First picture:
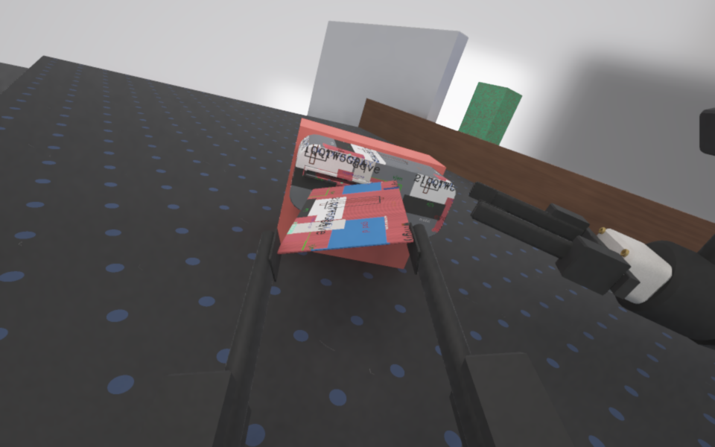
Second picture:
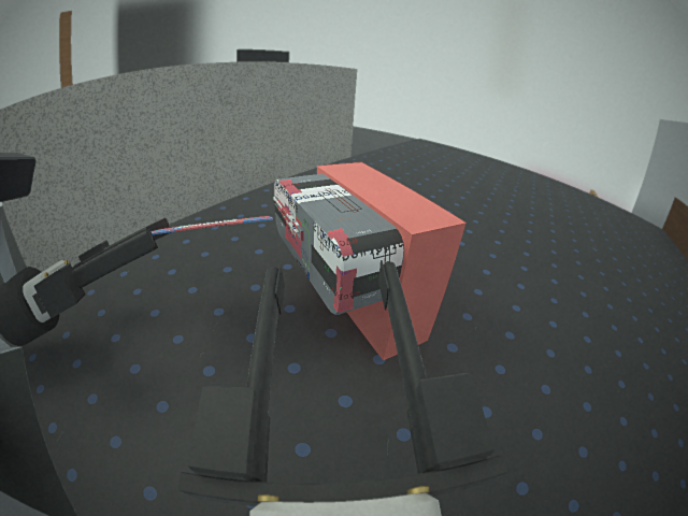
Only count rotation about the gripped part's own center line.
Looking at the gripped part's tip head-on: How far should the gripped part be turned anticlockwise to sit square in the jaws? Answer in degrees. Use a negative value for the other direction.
+6
